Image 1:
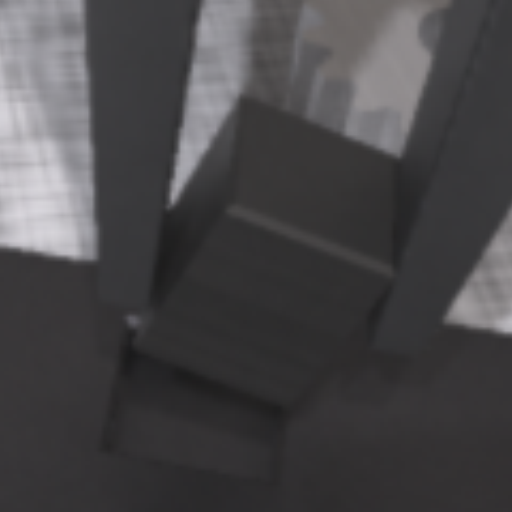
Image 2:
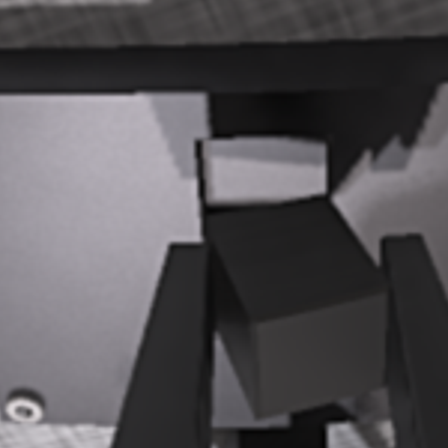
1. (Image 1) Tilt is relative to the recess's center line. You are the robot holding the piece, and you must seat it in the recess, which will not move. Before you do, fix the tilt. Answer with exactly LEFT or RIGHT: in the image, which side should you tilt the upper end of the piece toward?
LEFT
